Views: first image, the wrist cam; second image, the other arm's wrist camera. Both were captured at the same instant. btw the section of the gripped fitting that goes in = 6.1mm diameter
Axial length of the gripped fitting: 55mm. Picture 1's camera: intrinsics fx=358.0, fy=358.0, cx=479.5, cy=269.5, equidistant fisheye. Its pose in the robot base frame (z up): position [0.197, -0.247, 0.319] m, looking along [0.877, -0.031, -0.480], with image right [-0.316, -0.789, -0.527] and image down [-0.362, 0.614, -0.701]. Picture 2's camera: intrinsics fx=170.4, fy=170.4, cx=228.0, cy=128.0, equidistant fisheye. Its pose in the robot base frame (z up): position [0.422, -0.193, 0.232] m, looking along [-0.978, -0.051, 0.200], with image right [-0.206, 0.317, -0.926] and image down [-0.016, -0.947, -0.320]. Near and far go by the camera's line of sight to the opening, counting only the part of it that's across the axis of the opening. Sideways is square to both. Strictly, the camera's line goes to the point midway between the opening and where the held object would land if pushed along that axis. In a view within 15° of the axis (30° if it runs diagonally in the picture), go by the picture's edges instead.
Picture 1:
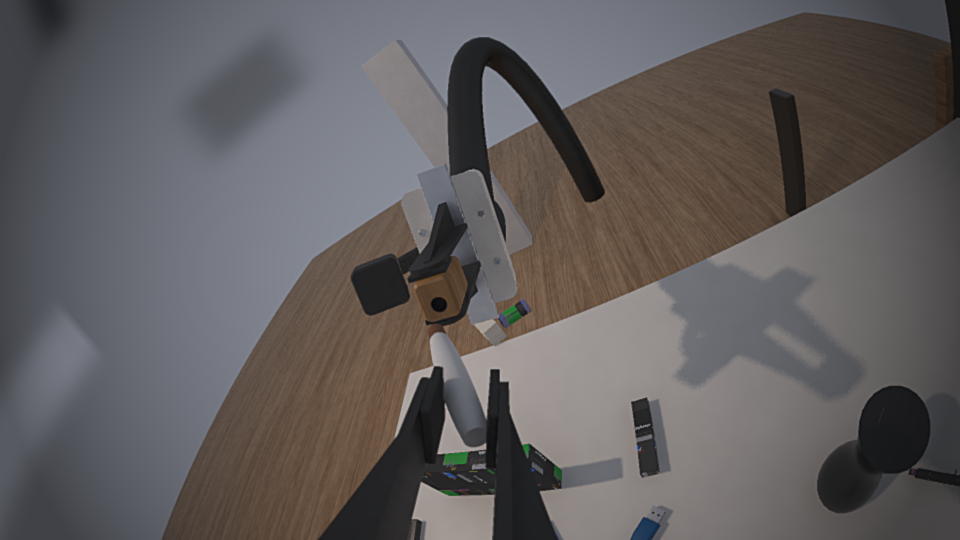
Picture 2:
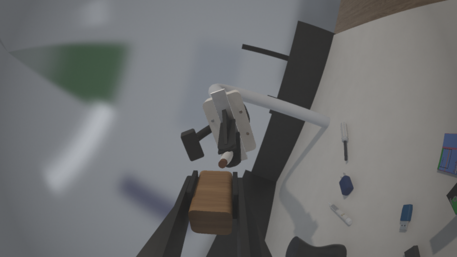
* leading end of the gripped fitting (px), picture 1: (435, 331)
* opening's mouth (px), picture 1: (439, 304)
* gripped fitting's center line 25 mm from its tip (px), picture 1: (449, 368)
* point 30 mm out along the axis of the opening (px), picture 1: (424, 338)
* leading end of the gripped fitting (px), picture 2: (222, 164)
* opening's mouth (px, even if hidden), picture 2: (219, 182)
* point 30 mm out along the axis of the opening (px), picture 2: (222, 157)
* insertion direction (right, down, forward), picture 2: [-0.02, 0.33, -0.94]
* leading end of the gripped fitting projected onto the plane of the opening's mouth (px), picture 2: (219, 186)
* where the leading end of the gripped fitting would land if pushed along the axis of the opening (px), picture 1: (446, 302)

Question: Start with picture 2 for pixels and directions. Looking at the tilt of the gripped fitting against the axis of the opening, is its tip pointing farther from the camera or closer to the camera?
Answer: closer

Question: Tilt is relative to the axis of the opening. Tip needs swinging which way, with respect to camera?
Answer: Away from the camera.

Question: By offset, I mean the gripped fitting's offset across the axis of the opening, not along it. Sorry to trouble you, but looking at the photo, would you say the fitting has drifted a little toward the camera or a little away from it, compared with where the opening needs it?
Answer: away

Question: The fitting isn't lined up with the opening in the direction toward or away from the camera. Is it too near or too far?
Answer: Too far

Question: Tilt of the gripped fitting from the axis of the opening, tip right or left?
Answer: left

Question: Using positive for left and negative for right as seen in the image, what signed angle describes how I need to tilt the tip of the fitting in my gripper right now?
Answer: -7.3°
